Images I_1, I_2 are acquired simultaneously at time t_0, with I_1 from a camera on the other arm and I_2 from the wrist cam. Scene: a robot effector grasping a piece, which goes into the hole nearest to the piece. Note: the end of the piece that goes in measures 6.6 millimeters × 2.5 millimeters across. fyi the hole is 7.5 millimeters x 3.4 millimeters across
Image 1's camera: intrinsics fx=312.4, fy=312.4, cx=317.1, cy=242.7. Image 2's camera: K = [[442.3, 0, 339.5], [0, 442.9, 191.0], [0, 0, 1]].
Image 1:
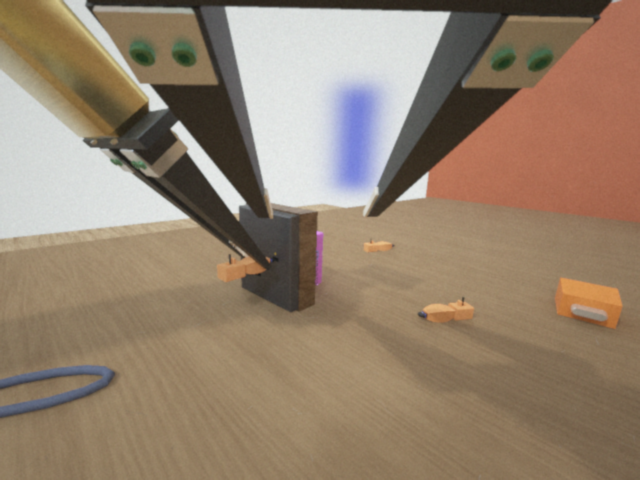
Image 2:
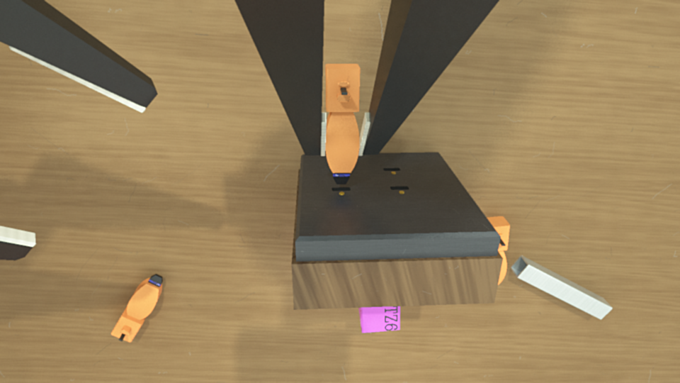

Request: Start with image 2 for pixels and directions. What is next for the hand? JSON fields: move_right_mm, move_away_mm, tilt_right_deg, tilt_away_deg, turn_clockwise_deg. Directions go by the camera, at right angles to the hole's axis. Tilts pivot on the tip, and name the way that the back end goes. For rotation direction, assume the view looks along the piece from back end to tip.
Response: {"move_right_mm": 0.0, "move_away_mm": 0.3, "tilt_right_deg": 0, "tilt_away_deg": 0, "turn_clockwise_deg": 0}
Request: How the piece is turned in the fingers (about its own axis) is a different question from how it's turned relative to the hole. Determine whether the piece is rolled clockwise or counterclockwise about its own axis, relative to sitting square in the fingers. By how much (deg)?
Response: Can't tell exactly from this view: somewhere between 6° clockwise and 23° counterclockwise. A closer look or another angle would help.
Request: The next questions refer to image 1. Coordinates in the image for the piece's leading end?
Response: (273, 259)
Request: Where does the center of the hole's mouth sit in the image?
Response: (275, 259)
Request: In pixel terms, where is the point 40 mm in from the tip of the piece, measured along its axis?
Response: (229, 271)
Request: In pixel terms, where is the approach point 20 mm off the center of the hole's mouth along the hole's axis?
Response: (255, 264)
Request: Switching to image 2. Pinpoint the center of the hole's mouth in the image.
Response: (341, 189)
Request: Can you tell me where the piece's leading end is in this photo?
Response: (341, 183)
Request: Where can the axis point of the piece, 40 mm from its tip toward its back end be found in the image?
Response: (342, 83)
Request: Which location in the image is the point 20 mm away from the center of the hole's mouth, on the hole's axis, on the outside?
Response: (341, 142)
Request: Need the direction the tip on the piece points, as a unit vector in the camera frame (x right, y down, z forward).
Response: [-0.01, 0.90, 0.43]
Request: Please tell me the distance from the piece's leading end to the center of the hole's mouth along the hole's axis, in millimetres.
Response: 3 mm
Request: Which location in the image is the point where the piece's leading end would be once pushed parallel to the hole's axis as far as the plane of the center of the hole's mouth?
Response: (341, 189)
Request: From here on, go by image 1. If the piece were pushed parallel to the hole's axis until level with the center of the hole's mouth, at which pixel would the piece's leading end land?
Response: (275, 258)
